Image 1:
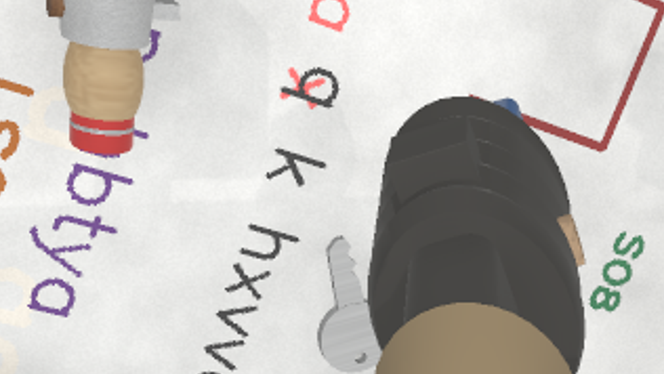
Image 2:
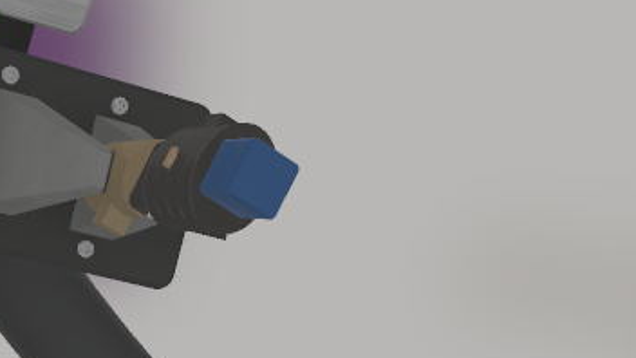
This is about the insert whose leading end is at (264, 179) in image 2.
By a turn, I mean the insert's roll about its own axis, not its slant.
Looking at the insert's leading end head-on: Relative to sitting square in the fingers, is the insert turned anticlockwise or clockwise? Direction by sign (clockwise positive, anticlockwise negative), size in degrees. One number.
16

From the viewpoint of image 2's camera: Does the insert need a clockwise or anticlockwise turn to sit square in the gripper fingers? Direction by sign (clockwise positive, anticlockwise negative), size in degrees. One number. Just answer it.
-16

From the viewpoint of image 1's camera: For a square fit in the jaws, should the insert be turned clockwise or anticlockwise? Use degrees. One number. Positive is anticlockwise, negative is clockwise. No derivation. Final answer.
-16

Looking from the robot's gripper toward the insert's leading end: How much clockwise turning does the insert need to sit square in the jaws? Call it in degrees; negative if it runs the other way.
16
